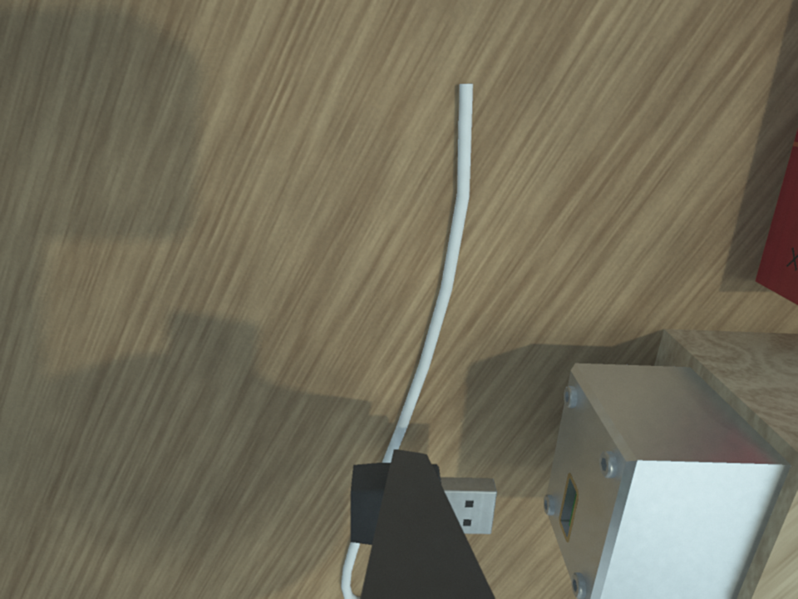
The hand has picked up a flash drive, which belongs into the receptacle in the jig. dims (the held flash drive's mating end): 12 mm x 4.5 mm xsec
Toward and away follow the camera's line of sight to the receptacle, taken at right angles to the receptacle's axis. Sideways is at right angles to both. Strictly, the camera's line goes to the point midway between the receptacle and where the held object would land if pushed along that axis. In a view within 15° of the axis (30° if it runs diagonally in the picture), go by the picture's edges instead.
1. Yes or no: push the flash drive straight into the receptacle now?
Yes. It's lined up and straight, so guide it straight in.
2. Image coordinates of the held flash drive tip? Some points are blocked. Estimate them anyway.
(492, 506)
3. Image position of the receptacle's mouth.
(568, 507)
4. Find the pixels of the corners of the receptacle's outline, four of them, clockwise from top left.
(569, 476), (577, 493), (567, 538), (560, 520)
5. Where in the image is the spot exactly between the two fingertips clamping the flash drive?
(398, 495)
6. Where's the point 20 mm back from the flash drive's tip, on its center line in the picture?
(402, 504)
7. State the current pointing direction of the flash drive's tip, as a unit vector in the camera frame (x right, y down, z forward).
[1.00, 0.03, 0.02]
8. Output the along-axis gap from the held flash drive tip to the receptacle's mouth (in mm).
17.0
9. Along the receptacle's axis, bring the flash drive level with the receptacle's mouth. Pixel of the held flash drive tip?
(568, 508)
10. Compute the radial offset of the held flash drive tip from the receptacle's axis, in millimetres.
0.2
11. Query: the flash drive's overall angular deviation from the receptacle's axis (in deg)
0
